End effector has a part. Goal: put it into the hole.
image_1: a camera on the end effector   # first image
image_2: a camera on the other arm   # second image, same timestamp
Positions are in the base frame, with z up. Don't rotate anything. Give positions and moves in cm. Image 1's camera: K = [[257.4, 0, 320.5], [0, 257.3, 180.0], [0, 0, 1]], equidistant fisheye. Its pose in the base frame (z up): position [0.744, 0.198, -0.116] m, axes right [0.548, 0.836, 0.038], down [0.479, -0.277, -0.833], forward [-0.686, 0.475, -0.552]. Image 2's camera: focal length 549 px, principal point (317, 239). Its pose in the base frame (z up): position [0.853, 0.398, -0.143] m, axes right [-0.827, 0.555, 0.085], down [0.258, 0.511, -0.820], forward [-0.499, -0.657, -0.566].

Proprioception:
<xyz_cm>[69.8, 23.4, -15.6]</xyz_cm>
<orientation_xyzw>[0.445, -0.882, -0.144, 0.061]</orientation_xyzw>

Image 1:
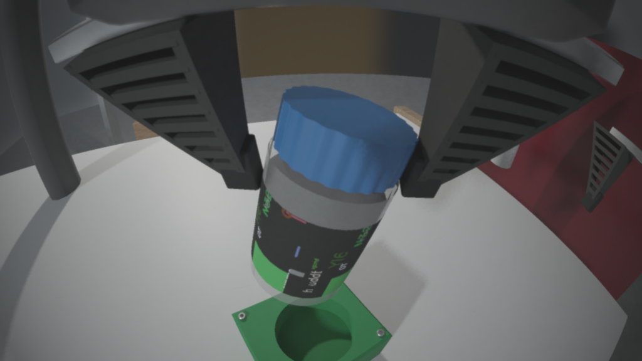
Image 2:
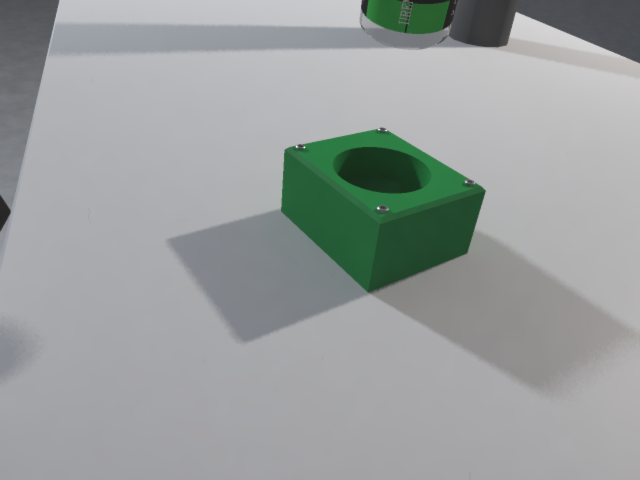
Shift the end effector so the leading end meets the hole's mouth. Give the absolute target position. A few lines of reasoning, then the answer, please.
Now at [69.8, 23.4, -15.6]
Move by [0.5, 0.6, -6.0]
x: 69.8 + 0.5 = 70.3
y: 23.4 + 0.6 = 24.0
z: -15.6 - 6.0 = -21.6
Final answer: [70.3, 24.0, -21.6]

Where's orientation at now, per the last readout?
[0.445, -0.882, -0.144, 0.061]

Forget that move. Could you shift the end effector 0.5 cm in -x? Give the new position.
[69.3, 23.4, -15.6]
